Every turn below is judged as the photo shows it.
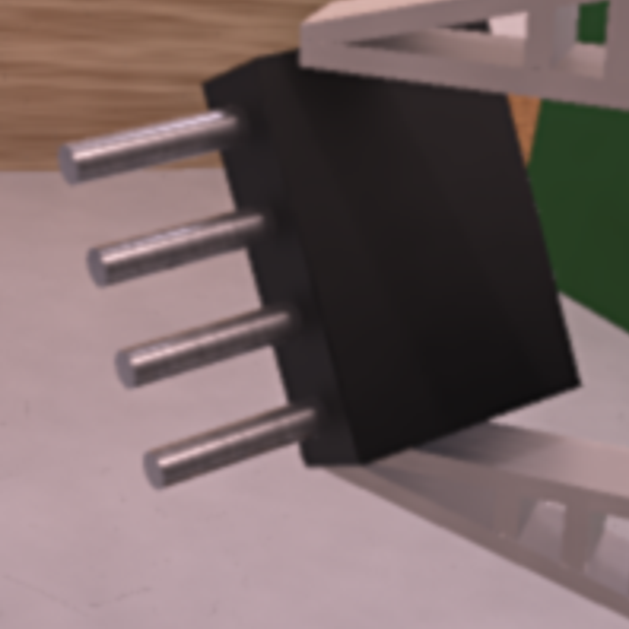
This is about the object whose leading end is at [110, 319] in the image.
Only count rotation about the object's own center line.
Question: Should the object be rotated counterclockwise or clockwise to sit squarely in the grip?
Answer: Clockwise
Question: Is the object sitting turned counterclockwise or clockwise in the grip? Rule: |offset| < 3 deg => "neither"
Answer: Counterclockwise
